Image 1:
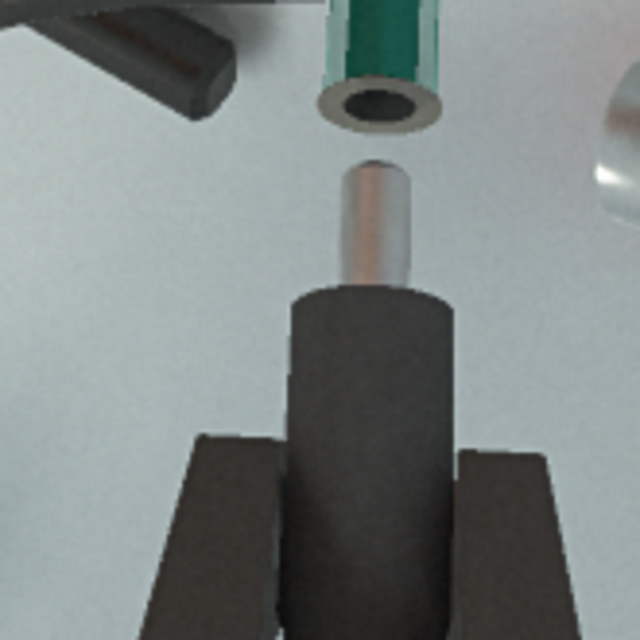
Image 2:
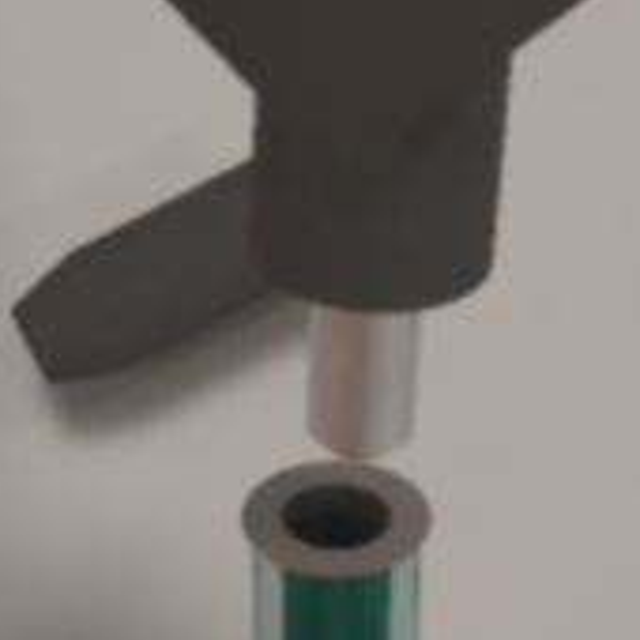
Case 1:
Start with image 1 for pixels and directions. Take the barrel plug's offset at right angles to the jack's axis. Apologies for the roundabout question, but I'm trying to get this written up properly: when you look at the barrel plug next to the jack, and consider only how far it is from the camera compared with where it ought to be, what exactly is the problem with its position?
It's too far from the camera
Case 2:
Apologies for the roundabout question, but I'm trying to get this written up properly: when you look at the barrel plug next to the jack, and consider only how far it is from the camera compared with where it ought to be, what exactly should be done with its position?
Move it closer to the camera
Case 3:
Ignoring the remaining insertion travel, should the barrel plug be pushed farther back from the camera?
No.
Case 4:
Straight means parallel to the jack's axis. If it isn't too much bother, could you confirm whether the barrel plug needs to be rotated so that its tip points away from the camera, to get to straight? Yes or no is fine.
Yes
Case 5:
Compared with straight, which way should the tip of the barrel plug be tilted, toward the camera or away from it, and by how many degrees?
Away from the camera, 3°
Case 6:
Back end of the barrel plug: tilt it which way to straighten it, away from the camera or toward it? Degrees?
Toward the camera, 3°
